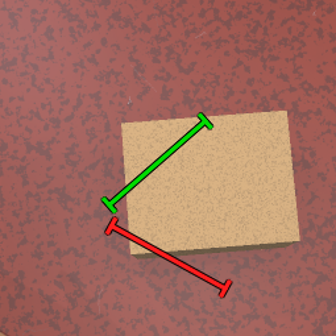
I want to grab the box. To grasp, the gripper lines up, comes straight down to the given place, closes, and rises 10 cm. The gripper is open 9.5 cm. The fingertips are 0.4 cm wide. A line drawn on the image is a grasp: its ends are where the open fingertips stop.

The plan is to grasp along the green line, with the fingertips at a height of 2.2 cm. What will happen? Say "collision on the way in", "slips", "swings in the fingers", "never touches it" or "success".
slips
